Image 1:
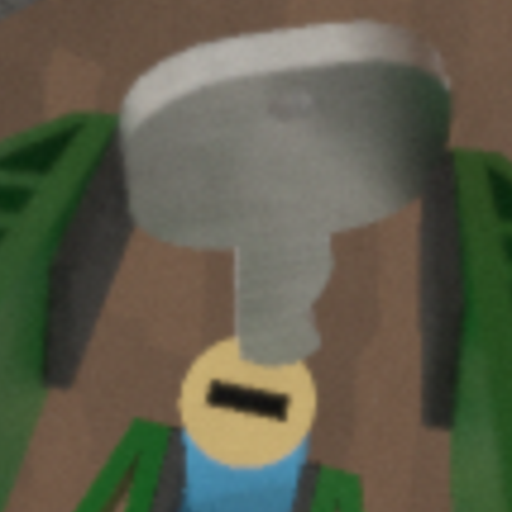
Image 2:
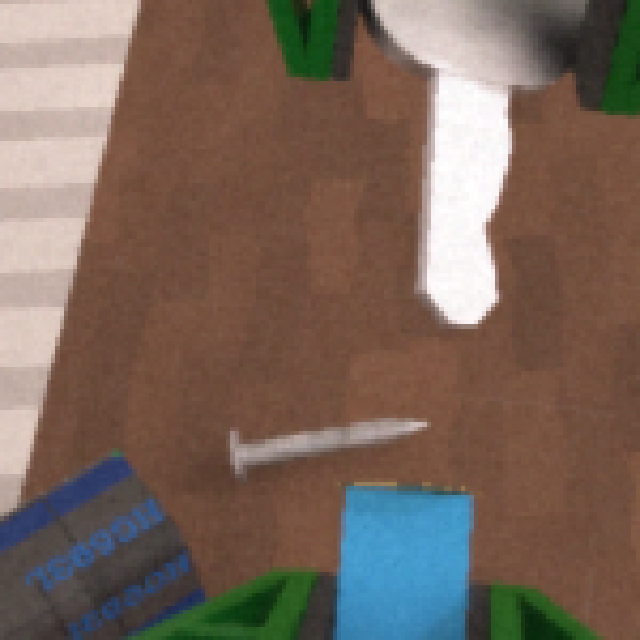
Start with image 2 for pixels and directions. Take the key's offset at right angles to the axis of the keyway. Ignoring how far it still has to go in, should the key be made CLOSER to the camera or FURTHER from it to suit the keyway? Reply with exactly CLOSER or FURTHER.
FURTHER

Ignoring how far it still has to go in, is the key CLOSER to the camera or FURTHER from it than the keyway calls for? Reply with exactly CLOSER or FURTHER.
CLOSER

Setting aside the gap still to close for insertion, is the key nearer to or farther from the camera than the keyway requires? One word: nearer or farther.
nearer

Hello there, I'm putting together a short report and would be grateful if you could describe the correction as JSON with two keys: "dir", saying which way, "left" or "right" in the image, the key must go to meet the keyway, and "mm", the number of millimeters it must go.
{"dir": "left", "mm": 4.0}

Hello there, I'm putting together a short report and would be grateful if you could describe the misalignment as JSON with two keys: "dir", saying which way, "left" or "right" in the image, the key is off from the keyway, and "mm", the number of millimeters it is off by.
{"dir": "right", "mm": 4.0}
